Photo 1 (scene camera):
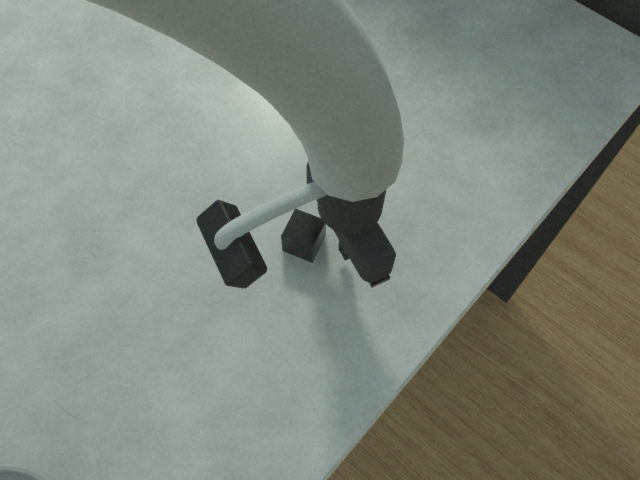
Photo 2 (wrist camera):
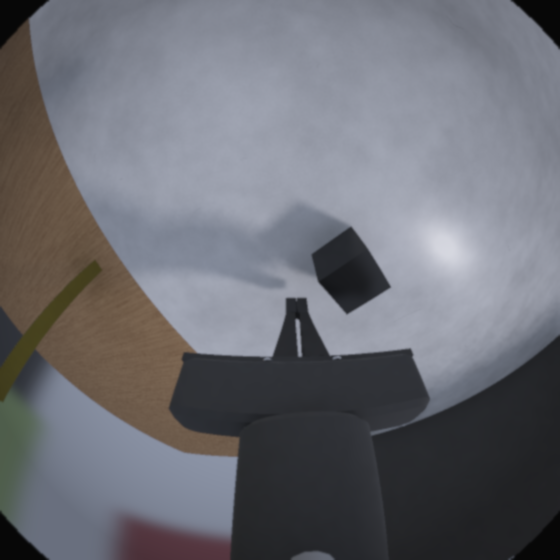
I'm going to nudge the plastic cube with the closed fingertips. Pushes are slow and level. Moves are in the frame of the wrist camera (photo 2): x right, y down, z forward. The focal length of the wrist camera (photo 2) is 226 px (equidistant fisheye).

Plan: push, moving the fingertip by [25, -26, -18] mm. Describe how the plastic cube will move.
It slides, and turns clockwise by about 20° (seen from above).

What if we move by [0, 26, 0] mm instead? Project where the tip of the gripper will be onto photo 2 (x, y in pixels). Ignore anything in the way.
[295, 336]

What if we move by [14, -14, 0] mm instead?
[315, 282]

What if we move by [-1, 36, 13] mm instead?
[293, 344]
